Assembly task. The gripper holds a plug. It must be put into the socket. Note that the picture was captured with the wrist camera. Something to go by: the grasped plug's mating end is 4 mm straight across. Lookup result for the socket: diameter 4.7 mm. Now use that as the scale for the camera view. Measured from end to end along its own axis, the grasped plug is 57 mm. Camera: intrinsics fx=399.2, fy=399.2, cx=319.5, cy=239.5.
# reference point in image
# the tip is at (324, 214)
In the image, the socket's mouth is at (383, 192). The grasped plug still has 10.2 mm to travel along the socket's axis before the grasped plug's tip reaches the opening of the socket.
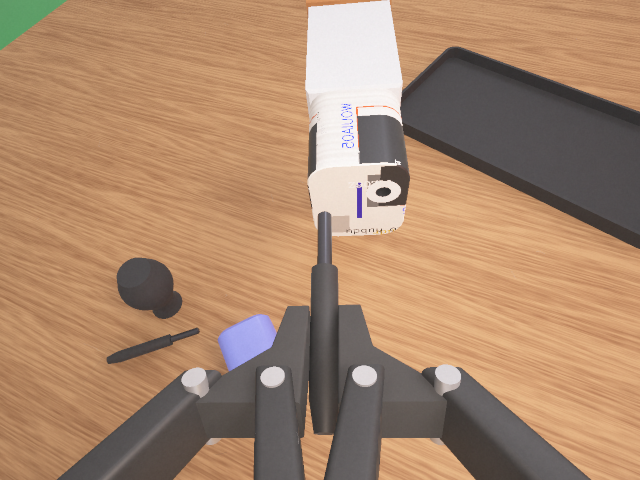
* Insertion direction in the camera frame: [0.01, -0.85, 0.53]
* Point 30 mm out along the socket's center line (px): (392, 280)
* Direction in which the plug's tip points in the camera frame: [0.01, -0.85, 0.53]
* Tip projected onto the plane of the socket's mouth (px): (324, 186)
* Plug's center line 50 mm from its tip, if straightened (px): (324, 397)
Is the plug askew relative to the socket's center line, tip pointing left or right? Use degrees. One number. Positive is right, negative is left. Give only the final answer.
0
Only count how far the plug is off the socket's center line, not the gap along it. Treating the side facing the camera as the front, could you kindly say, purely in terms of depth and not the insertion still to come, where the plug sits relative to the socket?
In front of it
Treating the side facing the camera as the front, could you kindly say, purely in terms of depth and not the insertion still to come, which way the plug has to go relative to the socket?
Toward the back
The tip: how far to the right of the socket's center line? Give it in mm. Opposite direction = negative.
-17.7
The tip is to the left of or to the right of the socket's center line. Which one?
Left
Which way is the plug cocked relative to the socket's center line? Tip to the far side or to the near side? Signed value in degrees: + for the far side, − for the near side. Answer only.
0
